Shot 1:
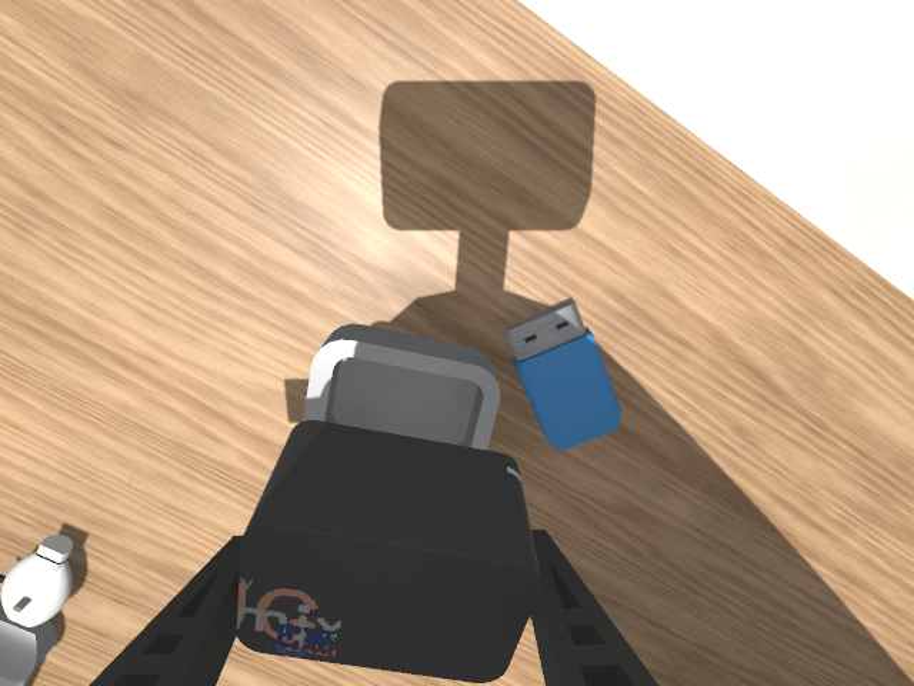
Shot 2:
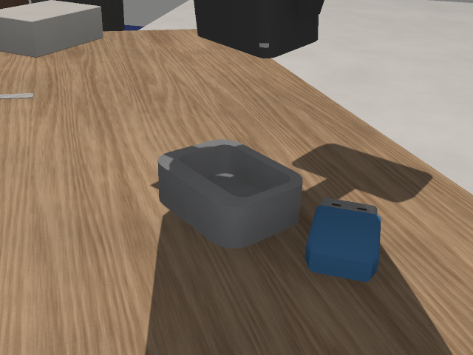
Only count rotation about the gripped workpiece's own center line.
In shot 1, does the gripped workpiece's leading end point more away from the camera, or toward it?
away
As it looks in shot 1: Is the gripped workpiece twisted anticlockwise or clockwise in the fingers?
clockwise
